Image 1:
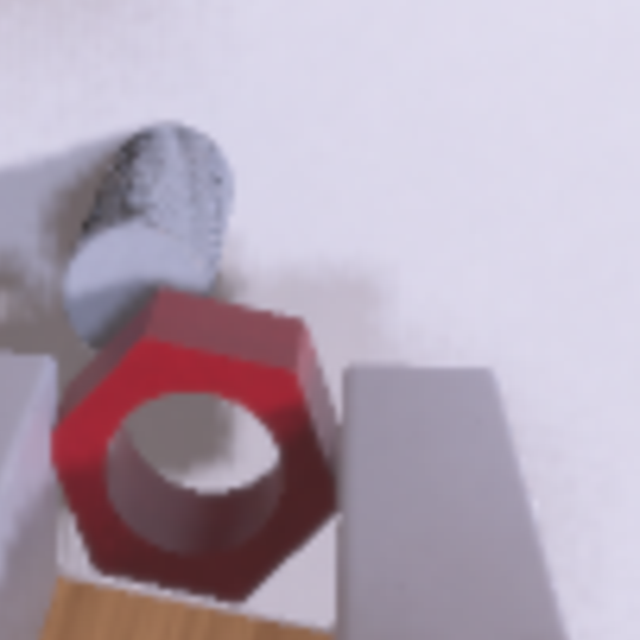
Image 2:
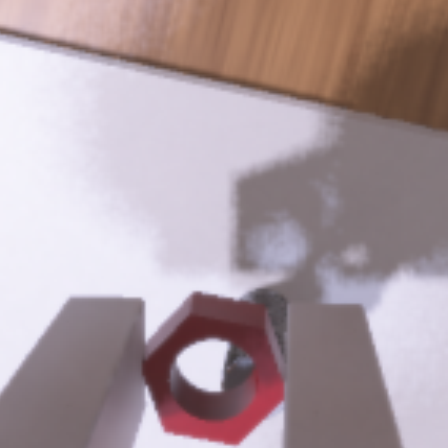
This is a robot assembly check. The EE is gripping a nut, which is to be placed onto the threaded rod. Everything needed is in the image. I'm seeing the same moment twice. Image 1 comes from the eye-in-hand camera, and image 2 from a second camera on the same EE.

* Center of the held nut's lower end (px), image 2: (216, 353)
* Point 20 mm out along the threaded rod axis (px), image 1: (94, 419)
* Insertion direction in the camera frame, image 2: [0.01, -0.25, 0.97]
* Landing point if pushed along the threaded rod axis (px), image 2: (218, 342)
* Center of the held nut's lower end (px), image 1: (208, 414)
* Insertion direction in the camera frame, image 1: [0.01, -0.25, 0.97]
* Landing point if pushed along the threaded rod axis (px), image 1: (212, 394)
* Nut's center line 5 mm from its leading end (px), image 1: (199, 449)
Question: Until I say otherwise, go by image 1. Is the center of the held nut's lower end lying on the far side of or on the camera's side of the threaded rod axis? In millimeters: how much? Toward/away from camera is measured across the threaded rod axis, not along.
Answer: Far side, 5.4 mm
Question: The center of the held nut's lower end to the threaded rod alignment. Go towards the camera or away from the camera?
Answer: Towards
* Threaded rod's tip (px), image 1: (134, 296)
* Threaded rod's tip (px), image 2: (256, 389)
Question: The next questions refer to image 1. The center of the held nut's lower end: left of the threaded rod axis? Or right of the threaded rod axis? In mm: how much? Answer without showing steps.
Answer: Right, 6.5 mm
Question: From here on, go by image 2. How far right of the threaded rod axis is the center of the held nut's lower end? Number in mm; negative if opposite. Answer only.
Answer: -5.9
